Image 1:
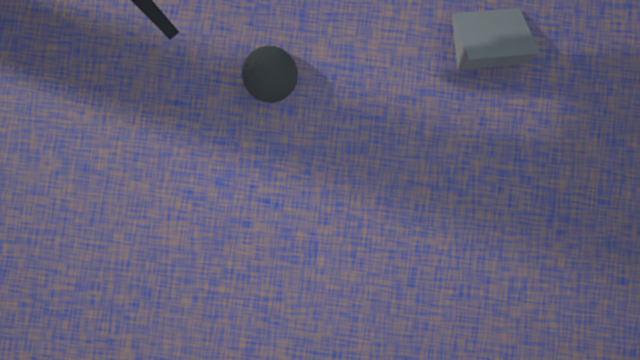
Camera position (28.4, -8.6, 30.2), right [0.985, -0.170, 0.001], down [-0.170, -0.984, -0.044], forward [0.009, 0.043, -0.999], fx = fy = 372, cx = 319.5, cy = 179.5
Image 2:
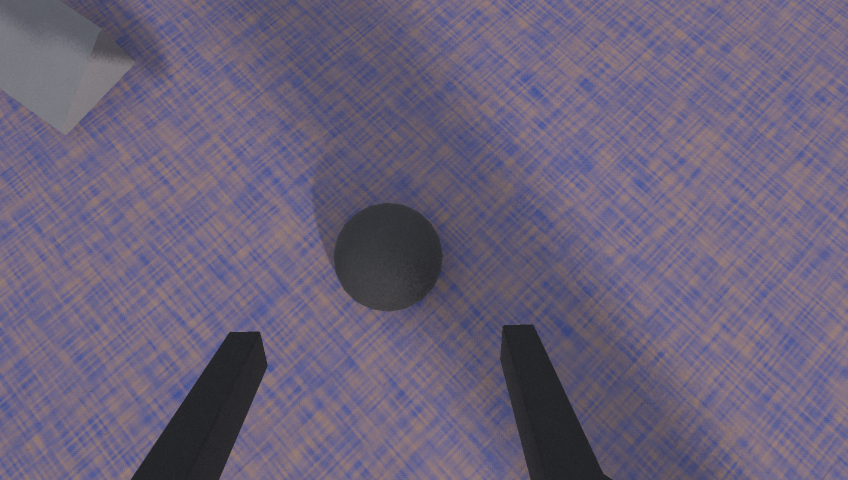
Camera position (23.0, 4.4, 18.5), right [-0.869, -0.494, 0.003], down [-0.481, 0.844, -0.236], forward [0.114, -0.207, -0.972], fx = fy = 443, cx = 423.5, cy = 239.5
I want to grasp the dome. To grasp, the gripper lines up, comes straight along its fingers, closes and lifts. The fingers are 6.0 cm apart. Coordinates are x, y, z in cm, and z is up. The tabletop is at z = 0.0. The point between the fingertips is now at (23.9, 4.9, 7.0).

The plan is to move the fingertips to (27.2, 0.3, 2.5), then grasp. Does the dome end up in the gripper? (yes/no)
no

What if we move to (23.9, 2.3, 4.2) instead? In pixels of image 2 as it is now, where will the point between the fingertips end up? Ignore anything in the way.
(431, 274)

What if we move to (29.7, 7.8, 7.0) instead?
(128, 330)

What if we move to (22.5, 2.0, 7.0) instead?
(484, 273)
